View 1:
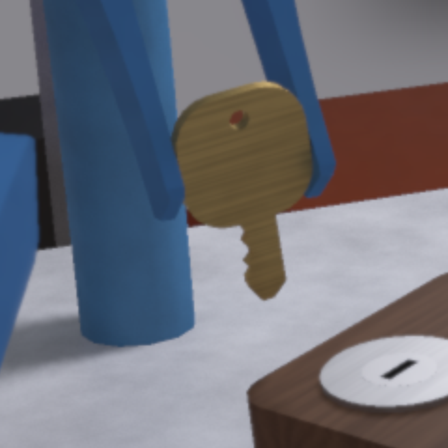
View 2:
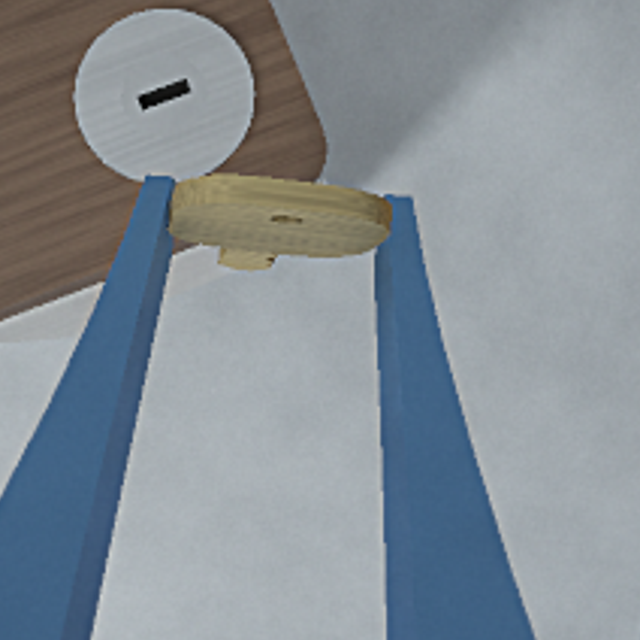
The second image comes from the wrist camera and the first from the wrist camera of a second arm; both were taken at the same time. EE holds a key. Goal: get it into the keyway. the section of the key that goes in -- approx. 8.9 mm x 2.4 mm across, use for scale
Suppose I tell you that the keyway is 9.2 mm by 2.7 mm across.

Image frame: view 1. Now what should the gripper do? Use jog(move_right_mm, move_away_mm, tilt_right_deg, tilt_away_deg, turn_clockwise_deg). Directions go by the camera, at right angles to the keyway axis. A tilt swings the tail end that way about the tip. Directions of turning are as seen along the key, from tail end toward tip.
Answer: jog(24.8, -21.2, 2, 6, -27)
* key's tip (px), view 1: [266, 296]
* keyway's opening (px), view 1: [399, 369]
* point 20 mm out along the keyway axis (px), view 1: [389, 275]
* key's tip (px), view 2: [244, 262]
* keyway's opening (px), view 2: [164, 94]
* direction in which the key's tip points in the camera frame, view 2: [-0.12, 0.19, 0.97]
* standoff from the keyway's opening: 0.98 cm
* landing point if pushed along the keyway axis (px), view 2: [240, 267]
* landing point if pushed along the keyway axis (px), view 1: [272, 339]
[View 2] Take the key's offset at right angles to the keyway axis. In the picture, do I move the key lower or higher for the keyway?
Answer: Move it higher in the picture.
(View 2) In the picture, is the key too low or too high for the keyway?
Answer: It's too low in the picture.
